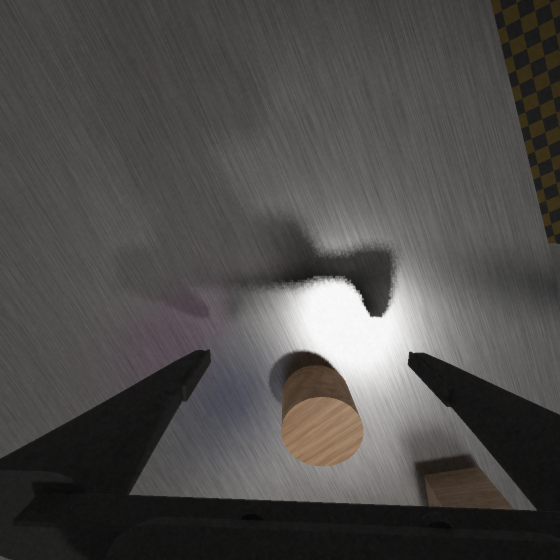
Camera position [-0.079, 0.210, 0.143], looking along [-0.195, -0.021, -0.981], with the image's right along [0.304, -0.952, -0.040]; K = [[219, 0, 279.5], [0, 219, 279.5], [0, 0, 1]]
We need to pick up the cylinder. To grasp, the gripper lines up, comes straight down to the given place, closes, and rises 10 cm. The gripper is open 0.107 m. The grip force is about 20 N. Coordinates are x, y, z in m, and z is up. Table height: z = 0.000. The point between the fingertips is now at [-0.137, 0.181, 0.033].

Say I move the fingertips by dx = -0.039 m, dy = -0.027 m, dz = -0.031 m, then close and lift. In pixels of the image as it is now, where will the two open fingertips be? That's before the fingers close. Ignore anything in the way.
[248, 390] and [397, 392]

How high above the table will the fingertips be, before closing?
0.002 m

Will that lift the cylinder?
Yes
